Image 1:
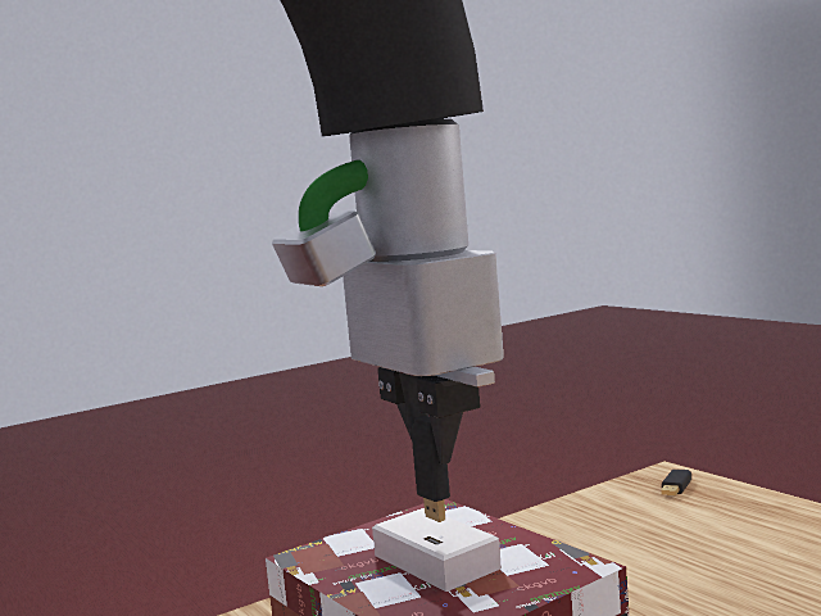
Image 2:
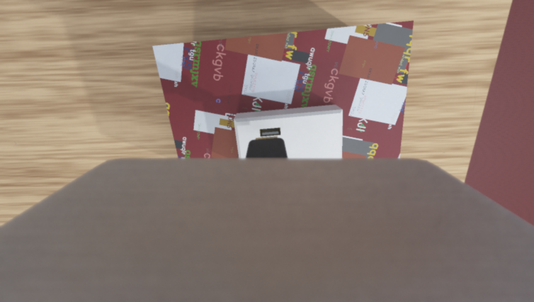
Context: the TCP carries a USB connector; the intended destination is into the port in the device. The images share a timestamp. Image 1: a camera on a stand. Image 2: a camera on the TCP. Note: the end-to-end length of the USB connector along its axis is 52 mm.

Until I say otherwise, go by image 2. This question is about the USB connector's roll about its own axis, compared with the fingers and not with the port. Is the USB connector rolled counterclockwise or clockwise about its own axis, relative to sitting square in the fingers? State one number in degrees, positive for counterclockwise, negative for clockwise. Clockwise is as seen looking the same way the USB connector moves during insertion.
5
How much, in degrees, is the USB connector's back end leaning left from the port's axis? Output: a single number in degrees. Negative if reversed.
0
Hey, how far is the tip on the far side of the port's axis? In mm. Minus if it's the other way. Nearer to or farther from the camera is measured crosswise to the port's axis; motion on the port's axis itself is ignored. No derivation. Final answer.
1.4
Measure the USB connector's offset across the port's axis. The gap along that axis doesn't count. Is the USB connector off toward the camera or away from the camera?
away from the camera
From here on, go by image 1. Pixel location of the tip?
[435, 518]
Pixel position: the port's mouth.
[432, 540]
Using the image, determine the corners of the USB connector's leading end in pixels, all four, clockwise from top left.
[424, 516], [431, 514], [446, 520], [439, 522]
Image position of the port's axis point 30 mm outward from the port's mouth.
[427, 483]
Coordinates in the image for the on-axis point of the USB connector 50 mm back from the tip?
[426, 422]
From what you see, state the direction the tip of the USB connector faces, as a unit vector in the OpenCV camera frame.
[0.09, 0.99, 0.14]
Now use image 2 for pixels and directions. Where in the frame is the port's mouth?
[270, 132]
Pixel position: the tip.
[266, 140]
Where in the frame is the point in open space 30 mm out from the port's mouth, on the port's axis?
[271, 149]
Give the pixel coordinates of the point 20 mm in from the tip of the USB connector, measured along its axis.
[266, 153]
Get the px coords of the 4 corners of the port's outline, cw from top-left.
[259, 129], [280, 127], [280, 135], [260, 136]
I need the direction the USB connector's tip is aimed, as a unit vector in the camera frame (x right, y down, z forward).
[0.00, -0.35, 0.94]
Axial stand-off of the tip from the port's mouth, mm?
11.8 mm
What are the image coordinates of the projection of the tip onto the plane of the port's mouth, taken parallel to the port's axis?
[266, 134]
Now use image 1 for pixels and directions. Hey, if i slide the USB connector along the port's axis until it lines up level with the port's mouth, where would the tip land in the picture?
[437, 540]
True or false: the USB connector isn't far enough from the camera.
True
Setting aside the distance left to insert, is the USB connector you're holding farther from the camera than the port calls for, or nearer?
Nearer
